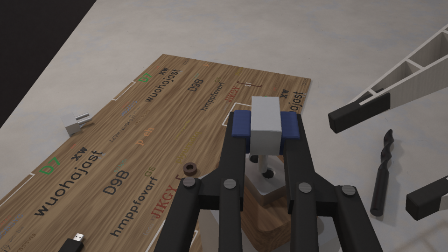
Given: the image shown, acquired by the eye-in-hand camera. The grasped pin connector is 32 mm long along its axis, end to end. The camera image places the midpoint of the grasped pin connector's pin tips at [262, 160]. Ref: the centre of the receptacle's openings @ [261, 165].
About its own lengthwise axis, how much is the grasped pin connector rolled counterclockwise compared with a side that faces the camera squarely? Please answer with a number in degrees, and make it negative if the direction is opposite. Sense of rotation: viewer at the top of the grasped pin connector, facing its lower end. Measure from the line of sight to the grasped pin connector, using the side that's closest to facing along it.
3
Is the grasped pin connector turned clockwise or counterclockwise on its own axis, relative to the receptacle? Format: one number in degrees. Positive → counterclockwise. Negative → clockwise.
-33
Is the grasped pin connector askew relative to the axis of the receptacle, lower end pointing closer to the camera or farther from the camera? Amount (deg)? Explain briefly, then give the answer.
Lower end at [262, 160]
30 mm back along its center line: [265, 115]
If it were straight, that would be at [265, 115]
The difference has a component of 0.0 px closer to the camera
At about 1.37 px/mm, that's 0.0 / 1.37 = 0.0 mm
Its top leans asin(0.0 / 30) = 0° that way
Answer: 0°
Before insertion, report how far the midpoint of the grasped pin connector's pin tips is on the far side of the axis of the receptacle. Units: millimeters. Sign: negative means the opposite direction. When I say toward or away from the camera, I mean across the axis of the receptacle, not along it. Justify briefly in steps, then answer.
Lower end at [262, 160], receptacle at [261, 165]
Gap along the axis ≈ 2.9 mm
Pushed straight in, it lands at [261, 164]
Its miss has a component of 0.6 px farther from the camera
Scale that way ≈ 1.42 px/mm
Offset = 0.6 / 1.42 = 0.4 mm
Answer: 0.4
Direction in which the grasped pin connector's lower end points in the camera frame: [0.03, 0.76, 0.65]
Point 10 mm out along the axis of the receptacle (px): [262, 151]
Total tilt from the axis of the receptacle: 0°
